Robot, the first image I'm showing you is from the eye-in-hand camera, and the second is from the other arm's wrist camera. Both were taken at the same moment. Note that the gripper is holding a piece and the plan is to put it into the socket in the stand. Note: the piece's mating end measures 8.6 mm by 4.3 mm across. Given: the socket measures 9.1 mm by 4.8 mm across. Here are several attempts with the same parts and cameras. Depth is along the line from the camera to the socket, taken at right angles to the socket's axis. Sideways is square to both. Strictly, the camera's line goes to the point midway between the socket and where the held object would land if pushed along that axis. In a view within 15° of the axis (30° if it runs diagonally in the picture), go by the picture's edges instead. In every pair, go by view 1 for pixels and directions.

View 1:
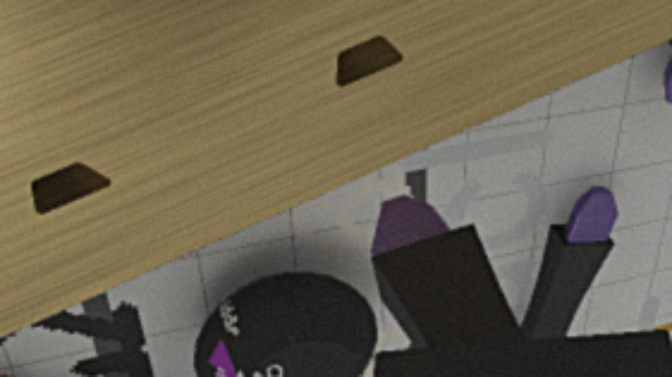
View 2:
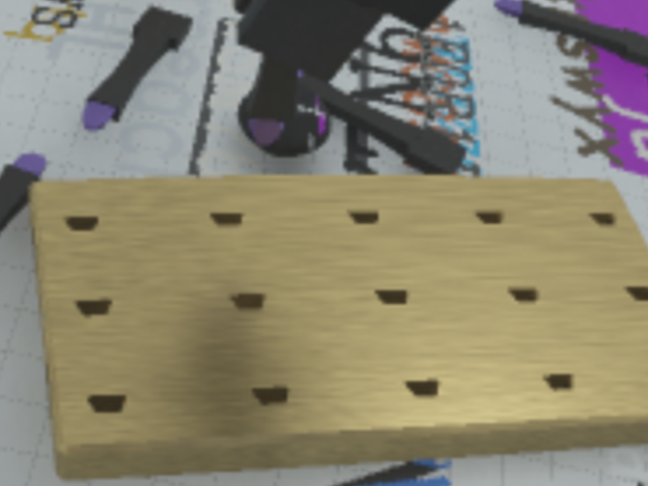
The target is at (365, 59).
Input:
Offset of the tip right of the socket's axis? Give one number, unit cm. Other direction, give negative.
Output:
-0.5

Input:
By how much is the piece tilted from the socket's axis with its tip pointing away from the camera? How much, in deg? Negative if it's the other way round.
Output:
1

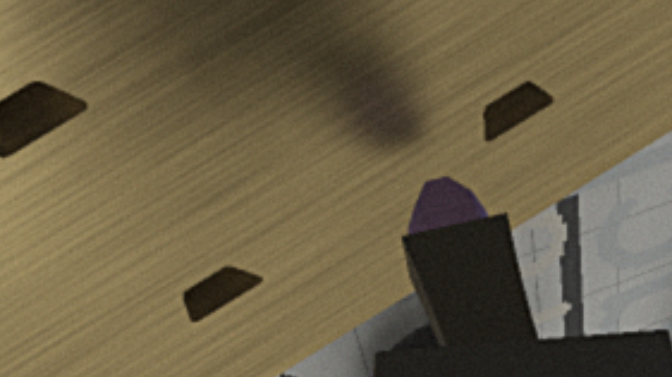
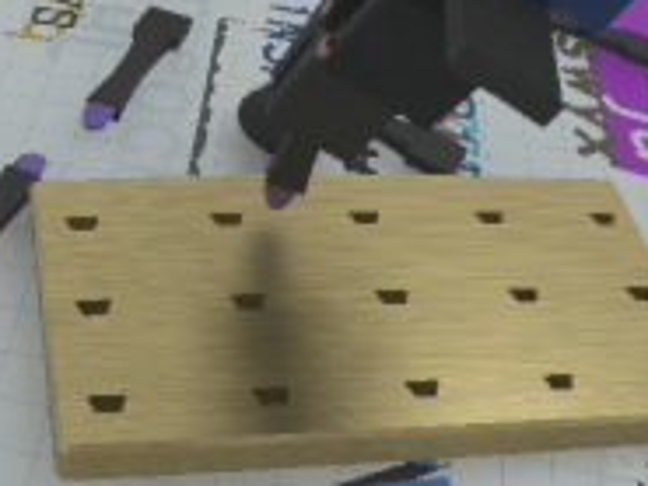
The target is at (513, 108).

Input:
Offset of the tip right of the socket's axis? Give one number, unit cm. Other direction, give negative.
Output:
-1.2

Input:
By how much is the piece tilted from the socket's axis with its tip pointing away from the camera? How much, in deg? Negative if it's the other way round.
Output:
4
